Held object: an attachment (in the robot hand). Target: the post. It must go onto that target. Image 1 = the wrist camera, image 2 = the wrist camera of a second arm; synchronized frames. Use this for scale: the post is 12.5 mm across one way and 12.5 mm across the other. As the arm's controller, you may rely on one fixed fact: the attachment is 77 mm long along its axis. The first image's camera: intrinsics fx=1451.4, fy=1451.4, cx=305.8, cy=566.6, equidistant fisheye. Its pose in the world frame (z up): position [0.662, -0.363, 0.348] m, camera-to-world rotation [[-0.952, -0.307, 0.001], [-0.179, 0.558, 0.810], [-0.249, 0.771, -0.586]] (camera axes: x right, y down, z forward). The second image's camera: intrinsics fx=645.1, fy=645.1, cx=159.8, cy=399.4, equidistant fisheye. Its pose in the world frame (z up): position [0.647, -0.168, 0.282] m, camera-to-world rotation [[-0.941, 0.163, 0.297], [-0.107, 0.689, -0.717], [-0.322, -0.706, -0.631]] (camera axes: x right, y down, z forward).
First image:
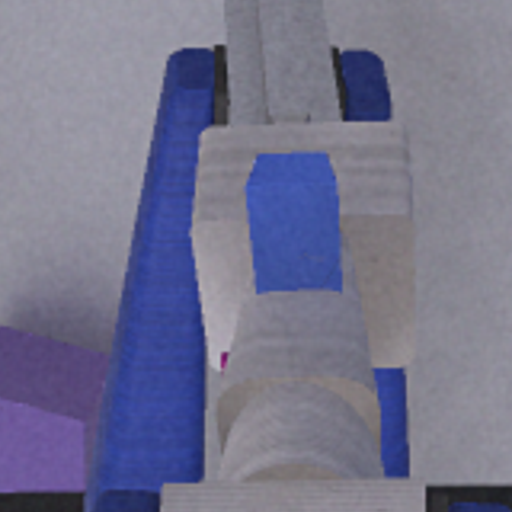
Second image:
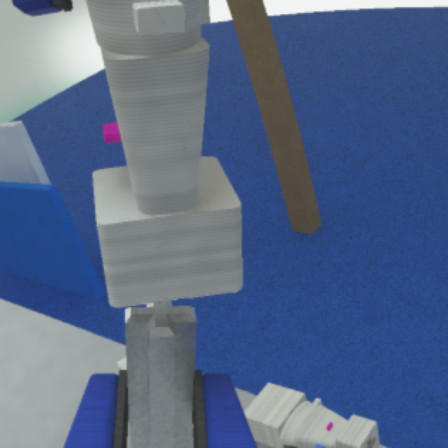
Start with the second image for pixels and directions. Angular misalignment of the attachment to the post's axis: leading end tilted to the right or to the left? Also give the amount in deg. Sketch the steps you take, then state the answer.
Leading end at (168, 266)
30 mm back along its center line: (153, 97)
If it were straight, that would be at (170, 95)
The difference has a component of 17.0 px to the left
At about 6.77 px/mm, that's 17.0 / 6.77 = 2.5 mm
Its back end leans asin(2.5 / 30) = 5° that way, so its leading end points to the right
Answer: 5 deg right

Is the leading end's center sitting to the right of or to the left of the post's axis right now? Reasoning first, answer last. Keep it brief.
Leading end at (168, 266), post at (160, 310)
Gap along the axis ≈ 8.1 mm
Pushed straight on, it lands at (168, 305)
Its miss has a component of 8.2 px to the right
Scale that way ≈ 5.66 px/mm
Offset = 8.2 / 5.66 = 1.4 mm
Answer: Right

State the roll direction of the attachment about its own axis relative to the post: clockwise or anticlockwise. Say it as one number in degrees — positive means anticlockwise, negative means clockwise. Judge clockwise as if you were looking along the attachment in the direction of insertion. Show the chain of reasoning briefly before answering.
Across its leading end, its midline runs from (106, 274) to (230, 258)
Matched to the post, that would run from (106, 272) to (231, 260)
So it's rolled about 4° anticlockwise
Answer: 4

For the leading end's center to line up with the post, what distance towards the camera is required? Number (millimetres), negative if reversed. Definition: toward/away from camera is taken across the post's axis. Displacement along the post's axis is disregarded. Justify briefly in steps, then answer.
The second image: leading end at (168, 266), post at (160, 310)
The first image: leading end at (308, 199), post at (289, 163)
Let g be the gap along the axis, d the offset away from the second image's camera, and s the offset to the right in the second image
s ≈ 1.5 mm
In the second image it looks 7.5 mm out along the axis: 0.83 g + 0.56 d = 7.5
In the first image it looks 4.1 mm out along the axis: 0.62 g - 0.77 d + 0.12 s = 4.1
Solving: g = 8.1 mm, d = 1.4 mm
Answer: 1.4
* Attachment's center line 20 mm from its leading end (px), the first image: (306, 332)
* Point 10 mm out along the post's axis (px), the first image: (295, 221)
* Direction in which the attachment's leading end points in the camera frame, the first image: [0.01, -0.82, 0.57]
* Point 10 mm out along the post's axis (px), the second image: (160, 260)
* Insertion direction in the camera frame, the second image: [0.00, 0.74, 0.67]
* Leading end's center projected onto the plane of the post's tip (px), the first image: (303, 153)

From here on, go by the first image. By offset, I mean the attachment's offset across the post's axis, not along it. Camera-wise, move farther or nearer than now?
Farther

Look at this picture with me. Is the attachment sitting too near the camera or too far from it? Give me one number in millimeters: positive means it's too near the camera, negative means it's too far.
+1.2 mm
